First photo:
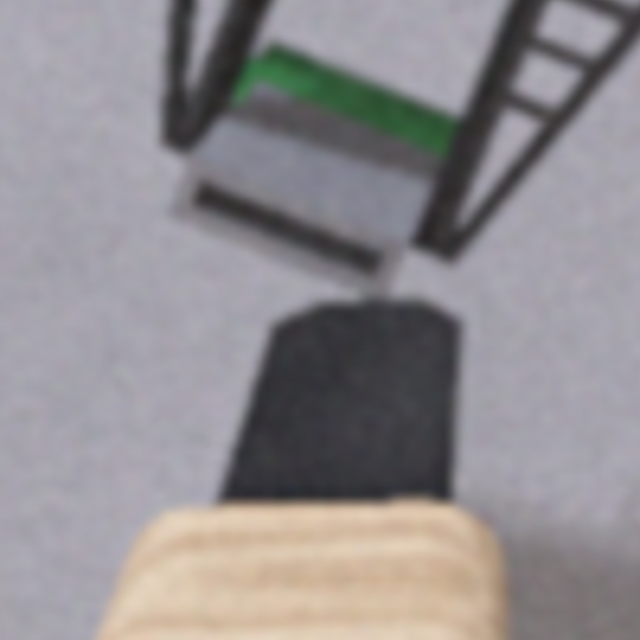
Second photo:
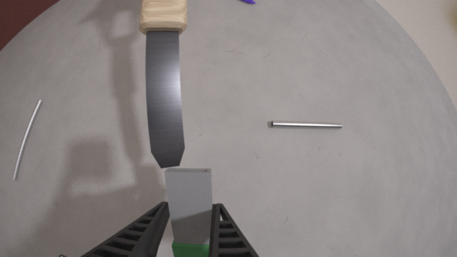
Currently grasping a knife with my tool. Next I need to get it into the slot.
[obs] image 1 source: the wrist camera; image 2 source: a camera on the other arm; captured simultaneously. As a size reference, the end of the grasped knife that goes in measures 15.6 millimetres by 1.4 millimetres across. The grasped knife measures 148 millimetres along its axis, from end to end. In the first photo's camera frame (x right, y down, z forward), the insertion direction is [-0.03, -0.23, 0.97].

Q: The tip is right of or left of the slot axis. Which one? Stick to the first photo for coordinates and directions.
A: Right

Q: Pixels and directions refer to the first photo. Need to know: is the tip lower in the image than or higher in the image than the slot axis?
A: Lower

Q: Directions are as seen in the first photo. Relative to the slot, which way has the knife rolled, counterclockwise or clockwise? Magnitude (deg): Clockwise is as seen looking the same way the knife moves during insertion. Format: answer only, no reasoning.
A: 23 degrees counterclockwise

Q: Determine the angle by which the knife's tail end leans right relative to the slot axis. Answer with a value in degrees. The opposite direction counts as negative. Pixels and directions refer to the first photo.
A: 3

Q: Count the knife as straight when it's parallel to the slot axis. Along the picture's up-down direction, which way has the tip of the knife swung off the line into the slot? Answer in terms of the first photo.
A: Upward

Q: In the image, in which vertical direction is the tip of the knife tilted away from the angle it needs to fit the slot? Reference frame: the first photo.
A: Up
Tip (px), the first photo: (372, 302)
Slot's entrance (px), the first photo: (286, 229)
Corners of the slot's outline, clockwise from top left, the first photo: (200, 178), (384, 253), (373, 281), (189, 206)
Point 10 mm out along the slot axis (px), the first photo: (270, 256)
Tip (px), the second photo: (170, 167)
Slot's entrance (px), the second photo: (188, 170)
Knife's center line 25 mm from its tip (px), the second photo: (164, 112)
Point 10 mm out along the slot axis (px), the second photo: (186, 147)
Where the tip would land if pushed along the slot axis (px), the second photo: (170, 167)
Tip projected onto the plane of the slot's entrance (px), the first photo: (373, 301)
